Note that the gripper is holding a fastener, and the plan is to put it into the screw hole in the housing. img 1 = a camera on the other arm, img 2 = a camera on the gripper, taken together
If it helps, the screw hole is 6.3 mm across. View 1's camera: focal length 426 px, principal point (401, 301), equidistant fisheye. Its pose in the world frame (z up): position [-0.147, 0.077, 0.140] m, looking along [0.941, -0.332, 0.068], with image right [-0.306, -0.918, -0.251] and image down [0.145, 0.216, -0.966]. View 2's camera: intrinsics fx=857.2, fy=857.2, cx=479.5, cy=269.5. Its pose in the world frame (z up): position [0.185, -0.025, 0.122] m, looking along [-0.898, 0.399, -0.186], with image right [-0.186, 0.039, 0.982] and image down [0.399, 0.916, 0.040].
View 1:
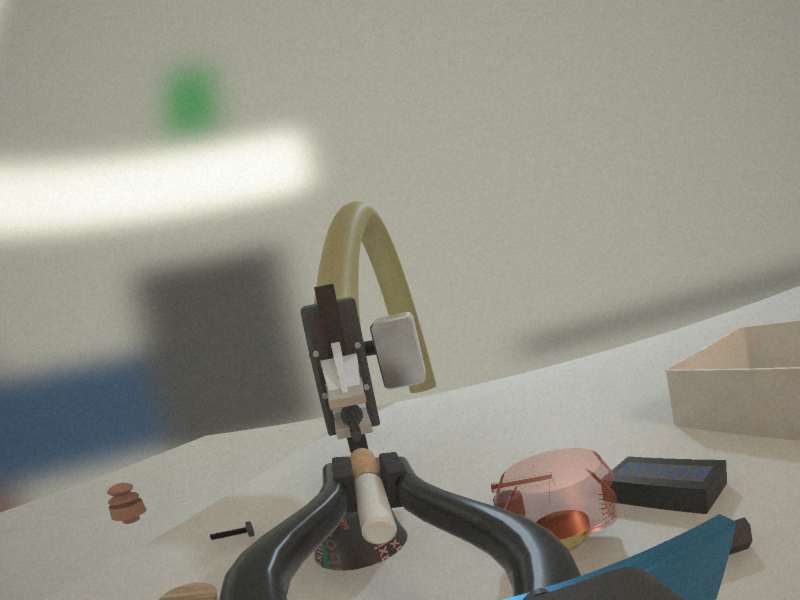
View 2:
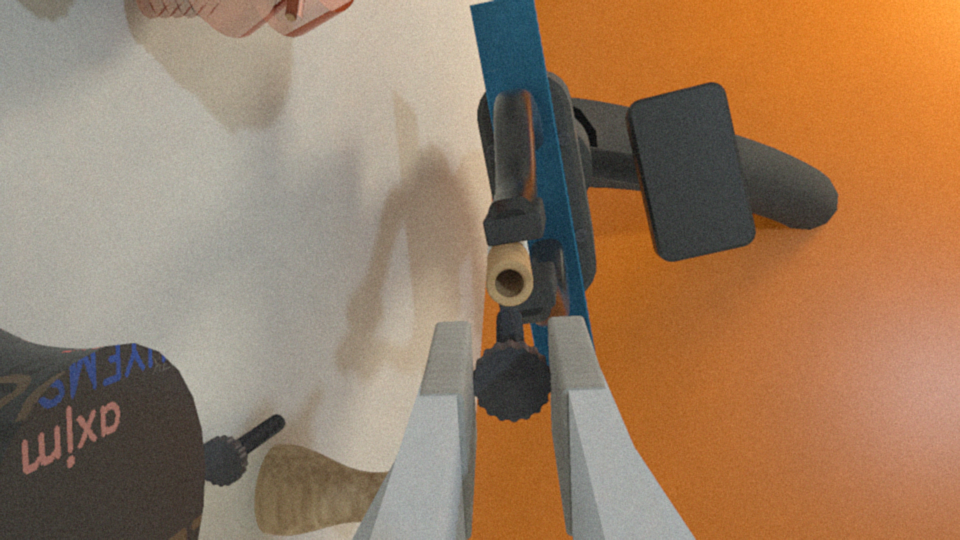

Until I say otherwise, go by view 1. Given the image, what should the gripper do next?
It's lined up and straight, so slide it straight in.
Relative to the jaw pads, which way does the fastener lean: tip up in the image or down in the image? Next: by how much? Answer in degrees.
0 degrees
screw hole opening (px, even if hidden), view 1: (361, 459)
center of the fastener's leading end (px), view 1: (356, 436)
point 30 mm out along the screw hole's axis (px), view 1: (355, 433)
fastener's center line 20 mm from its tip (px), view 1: (353, 422)
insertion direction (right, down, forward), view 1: [0.18, 0.06, -0.98]
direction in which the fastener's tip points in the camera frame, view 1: [0.18, 0.06, -0.98]
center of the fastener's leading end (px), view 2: (509, 318)
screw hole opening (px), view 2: (509, 283)
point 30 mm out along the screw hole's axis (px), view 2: (511, 325)
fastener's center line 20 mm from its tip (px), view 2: (510, 354)
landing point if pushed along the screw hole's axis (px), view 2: (507, 283)
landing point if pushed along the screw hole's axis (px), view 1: (362, 460)
